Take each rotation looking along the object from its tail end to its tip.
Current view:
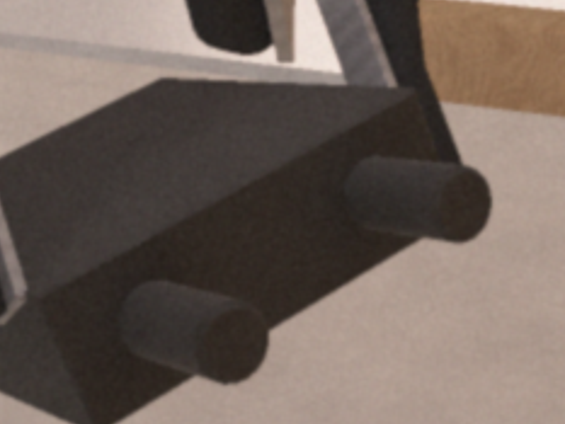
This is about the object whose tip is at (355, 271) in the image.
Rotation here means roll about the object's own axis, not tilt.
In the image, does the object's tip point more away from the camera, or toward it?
Toward
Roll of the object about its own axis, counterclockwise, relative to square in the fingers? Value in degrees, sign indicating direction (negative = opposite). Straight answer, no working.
-18
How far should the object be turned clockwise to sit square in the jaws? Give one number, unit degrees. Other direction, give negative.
-18
